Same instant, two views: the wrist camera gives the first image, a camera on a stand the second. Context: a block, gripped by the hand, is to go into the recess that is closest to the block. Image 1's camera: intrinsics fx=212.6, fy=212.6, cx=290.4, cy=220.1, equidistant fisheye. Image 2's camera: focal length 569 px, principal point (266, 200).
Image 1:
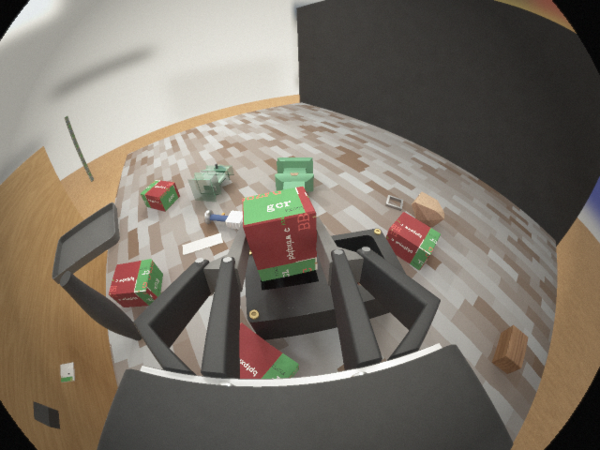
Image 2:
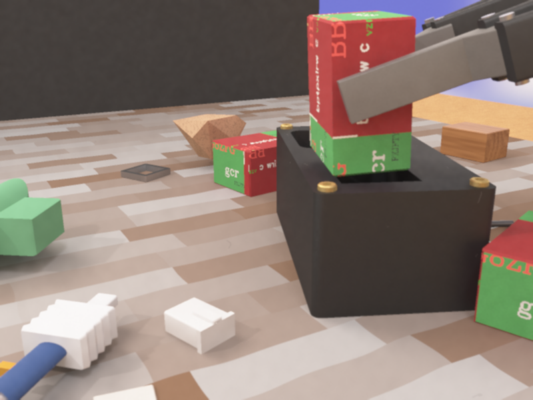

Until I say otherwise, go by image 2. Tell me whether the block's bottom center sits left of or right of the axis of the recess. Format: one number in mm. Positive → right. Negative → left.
-5
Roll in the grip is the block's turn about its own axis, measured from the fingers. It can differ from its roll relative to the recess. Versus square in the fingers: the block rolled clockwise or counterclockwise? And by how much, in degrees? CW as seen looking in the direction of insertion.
7° counterclockwise
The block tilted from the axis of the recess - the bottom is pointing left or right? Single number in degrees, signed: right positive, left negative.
+2
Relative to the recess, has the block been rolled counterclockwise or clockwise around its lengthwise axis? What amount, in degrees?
2° counterclockwise
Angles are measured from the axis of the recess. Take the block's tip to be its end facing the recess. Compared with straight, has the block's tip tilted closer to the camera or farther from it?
Farther from the camera.
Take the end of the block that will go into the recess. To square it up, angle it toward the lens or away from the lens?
Toward the lens
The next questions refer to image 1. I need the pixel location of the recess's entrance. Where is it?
(287, 269)
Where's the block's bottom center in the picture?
(286, 261)
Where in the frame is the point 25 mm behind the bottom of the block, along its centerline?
(282, 239)
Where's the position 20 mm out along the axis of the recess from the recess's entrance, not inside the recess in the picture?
(286, 253)
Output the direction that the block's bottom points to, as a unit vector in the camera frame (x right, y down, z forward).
[0.10, 0.76, 0.65]
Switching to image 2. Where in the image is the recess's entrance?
(367, 167)
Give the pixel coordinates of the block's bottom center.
(356, 158)
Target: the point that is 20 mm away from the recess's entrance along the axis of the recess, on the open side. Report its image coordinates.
(369, 120)
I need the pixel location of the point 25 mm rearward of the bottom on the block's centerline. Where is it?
(356, 97)
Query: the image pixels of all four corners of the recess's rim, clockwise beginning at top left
(320, 156), (388, 154), (422, 181), (341, 183)
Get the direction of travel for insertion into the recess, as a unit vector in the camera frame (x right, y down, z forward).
[0.00, 0.95, 0.31]
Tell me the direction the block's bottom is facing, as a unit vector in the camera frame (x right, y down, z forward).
[0.05, 0.93, 0.36]
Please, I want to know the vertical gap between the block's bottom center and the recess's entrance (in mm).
4
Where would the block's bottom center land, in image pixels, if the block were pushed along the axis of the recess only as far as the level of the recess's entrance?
(355, 168)
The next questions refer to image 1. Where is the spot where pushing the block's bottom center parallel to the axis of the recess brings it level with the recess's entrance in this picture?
(286, 264)
